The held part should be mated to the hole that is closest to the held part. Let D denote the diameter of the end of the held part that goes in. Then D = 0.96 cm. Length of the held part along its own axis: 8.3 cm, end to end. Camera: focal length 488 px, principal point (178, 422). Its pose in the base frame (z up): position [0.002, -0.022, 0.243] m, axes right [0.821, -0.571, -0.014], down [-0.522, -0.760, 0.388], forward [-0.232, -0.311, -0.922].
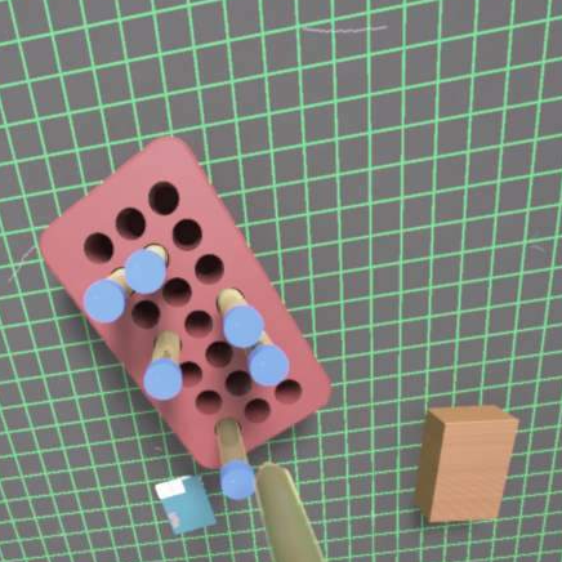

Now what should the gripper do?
It's lined up and straight, so push it straight in.

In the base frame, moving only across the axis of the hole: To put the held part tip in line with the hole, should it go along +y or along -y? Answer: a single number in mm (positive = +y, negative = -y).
-0.1

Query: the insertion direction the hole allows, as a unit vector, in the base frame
[0.00, 0.00, -1.00]

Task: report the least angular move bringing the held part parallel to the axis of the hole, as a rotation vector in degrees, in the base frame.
[0, 0, 0]

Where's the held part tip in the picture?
(267, 465)

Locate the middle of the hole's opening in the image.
(238, 383)

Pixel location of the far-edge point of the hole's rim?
(242, 395)

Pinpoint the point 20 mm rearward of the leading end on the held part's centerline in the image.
(280, 506)

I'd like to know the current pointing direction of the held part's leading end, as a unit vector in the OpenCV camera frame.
[0.02, -0.39, 0.92]

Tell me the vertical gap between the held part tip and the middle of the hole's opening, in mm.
71.5

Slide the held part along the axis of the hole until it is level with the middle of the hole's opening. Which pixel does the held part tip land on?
(239, 382)

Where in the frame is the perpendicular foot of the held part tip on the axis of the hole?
(265, 466)

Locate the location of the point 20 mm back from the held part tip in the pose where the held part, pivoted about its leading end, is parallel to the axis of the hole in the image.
(280, 506)
